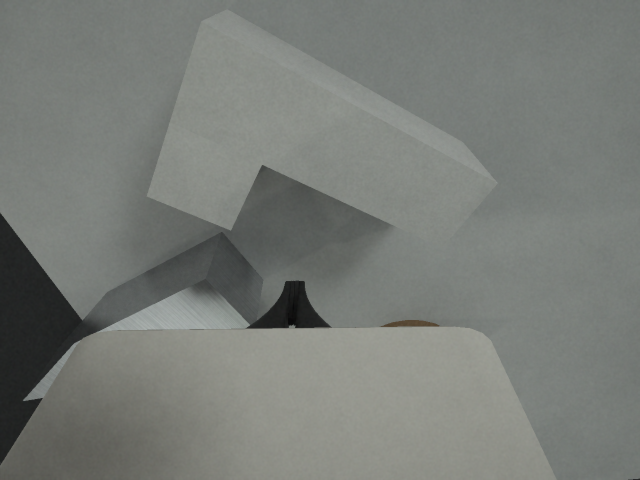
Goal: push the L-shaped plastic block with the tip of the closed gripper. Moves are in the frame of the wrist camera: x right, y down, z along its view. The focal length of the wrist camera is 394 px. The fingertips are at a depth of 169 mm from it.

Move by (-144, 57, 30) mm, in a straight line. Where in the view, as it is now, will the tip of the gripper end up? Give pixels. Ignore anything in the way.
(15, 390)

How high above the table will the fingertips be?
22 mm

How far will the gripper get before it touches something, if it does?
About 12 mm

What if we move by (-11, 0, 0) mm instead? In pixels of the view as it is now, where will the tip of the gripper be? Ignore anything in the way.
(270, 283)

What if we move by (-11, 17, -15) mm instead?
(265, 329)

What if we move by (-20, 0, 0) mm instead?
(248, 283)

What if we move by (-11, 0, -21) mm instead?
(261, 289)
